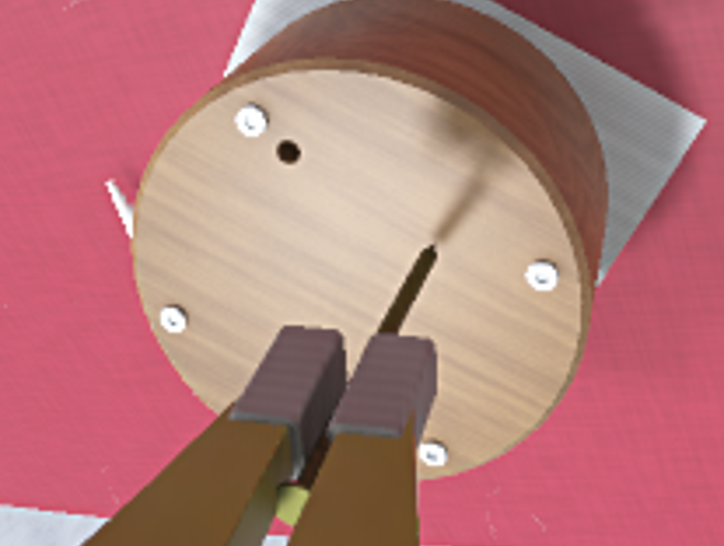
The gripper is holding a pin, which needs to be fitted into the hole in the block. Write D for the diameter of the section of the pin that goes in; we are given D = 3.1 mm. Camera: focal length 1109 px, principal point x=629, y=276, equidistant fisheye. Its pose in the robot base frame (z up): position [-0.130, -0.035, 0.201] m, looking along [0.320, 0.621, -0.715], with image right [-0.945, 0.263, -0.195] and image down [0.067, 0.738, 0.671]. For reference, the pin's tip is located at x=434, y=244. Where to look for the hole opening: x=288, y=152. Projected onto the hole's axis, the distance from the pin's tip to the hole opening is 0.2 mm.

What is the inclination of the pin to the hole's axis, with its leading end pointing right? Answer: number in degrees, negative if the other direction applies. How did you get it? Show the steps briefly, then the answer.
Leading end at x=434, y=244
50 mm back along its center line: x=346, y=408
If it were straight, that would be at x=360, y=410
The difference has a component of 14.2 px left
At about 6.93 px/mm, that's 14.2 / 6.93 = 2.0 mm
Its rear end leans asin(2.0 / 50) = 2° that way, so its leading end points right
=> 2
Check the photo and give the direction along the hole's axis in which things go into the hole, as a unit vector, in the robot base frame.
[0.20, 0.21, -0.96]
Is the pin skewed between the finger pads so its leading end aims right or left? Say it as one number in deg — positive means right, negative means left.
2
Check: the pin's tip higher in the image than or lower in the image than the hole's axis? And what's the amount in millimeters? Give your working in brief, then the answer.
Leading end at x=434, y=244, hole at x=288, y=152
Gap along the axis ≈ 0.2 mm
Pushed straight in, it lands at x=434, y=244
Its miss has a component of 91.1 px down in the image
Scale that way ≈ 5.28 px/mm
Offset = 91.1 / 5.28 = 17.3 mm
=> Lower, 17.3 mm
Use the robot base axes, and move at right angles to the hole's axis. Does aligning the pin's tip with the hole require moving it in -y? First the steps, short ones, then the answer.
Move right ≈ -25.0 mm, along [-0.96, 0.25, -0.14]
Move down in the image ≈ -17.3 mm, along [0.21, 0.95, 0.25]
y: -25.0 × 0.25 + -17.3 × 0.95 = -22.7 mm
=> Yes
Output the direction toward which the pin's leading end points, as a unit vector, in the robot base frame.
[0.16, 0.22, -0.96]
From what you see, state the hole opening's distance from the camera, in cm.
19.5 cm
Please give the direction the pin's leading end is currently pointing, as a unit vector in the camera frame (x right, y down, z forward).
[0.09, -0.47, 0.88]
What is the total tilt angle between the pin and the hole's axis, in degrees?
2°
